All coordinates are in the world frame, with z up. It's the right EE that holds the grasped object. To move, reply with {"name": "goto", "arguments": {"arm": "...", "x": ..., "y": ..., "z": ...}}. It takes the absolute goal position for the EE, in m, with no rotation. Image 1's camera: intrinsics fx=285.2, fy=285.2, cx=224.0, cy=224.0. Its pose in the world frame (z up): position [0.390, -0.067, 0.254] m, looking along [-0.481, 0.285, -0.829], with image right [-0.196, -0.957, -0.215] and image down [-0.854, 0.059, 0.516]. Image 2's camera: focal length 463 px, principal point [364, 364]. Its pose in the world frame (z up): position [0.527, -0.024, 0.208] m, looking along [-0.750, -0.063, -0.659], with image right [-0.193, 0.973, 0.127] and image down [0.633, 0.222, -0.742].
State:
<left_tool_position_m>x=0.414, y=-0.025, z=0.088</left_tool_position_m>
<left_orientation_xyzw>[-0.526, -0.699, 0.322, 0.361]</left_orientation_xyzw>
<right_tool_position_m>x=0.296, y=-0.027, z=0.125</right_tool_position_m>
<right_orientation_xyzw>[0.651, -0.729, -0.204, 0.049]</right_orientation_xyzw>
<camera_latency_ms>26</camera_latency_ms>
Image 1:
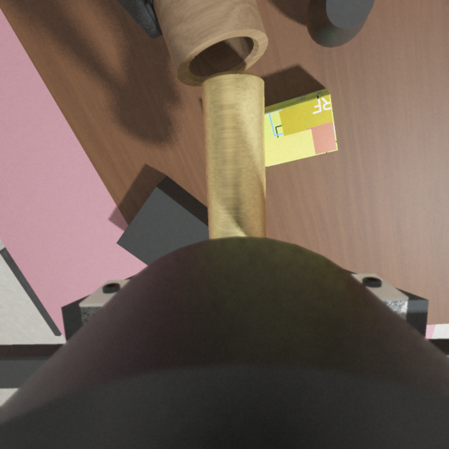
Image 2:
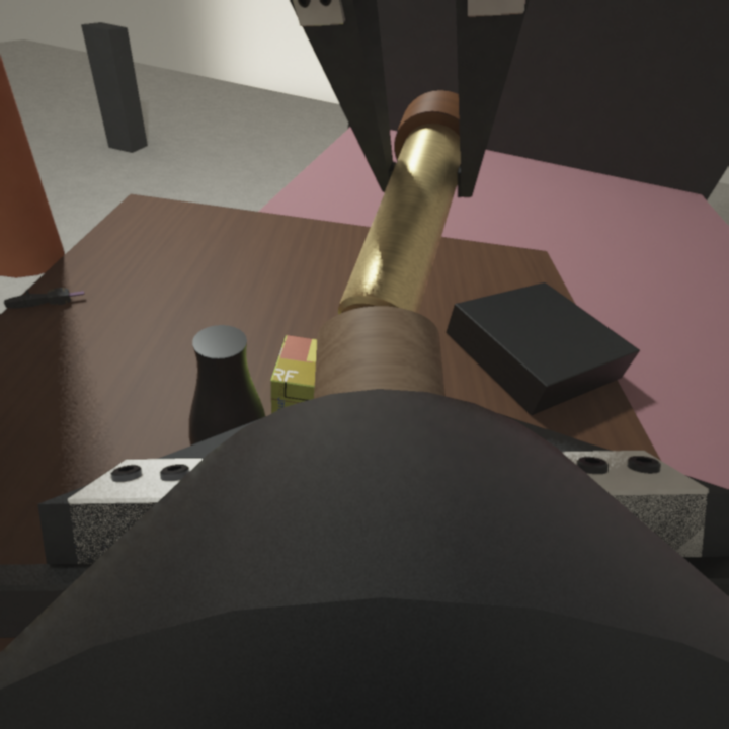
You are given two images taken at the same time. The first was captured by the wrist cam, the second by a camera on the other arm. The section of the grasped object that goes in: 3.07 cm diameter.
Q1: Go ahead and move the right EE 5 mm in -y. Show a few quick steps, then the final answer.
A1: Now at x=0.296, y=-0.027, z=0.125
Move by x=0.000, y=-0.005, z=0.000
x: 0.296 + 0.000 = 0.296
y: -0.027 - 0.005 = -0.032
z: 0.125 + 0.000 = 0.125
Final answer: {"name": "goto", "arguments": {"arm": "right", "x": 0.296, "y": -0.032, "z": 0.125}}

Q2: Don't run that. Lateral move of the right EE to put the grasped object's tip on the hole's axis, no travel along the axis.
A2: {"name": "goto", "arguments": {"arm": "right", "x": 0.297, "y": -0.026, "z": 0.128}}
